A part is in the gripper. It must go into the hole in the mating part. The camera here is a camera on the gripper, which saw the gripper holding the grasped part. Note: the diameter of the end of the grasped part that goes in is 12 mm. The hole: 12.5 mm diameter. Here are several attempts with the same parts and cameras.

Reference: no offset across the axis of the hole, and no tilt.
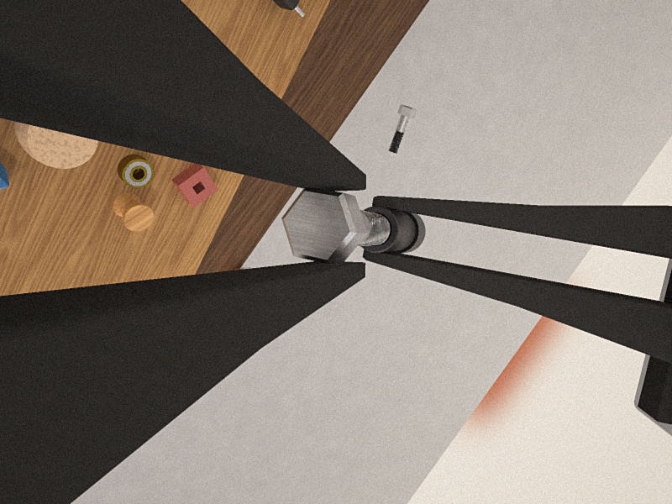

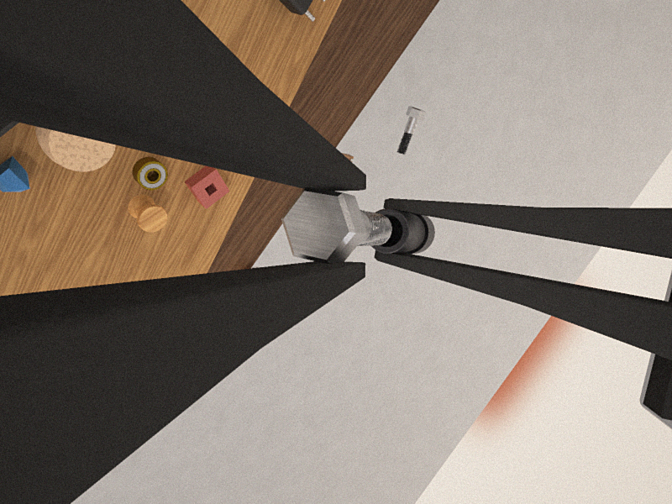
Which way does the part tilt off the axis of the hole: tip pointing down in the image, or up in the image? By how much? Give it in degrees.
0°

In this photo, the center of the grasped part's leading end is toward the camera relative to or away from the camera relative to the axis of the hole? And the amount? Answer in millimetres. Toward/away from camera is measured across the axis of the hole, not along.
1.7 mm away

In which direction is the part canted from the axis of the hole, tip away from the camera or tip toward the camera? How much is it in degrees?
0°

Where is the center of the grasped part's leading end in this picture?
[377, 229]

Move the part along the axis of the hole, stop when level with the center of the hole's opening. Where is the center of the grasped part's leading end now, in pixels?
[382, 229]

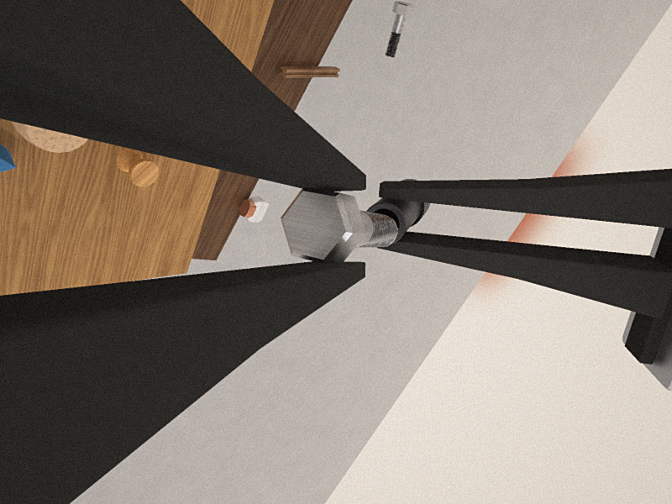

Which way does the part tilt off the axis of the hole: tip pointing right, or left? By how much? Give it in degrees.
5° right

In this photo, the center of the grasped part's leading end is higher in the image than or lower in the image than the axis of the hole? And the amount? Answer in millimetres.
0.6 mm higher

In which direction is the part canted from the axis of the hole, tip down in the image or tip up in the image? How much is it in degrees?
16° down

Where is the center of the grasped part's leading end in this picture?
[382, 231]

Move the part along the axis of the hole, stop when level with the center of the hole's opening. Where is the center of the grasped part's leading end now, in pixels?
[390, 223]
